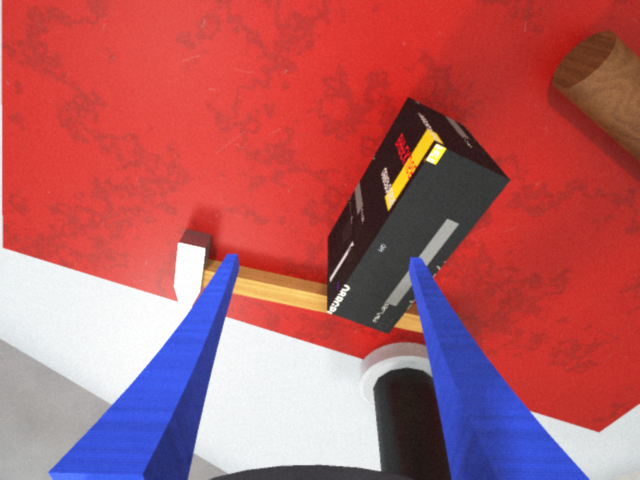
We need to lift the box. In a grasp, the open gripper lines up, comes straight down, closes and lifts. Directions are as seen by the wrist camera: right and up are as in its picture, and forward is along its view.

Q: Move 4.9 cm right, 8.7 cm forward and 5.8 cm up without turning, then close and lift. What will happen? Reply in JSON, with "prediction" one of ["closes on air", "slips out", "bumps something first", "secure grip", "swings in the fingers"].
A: {"prediction": "bumps something first"}
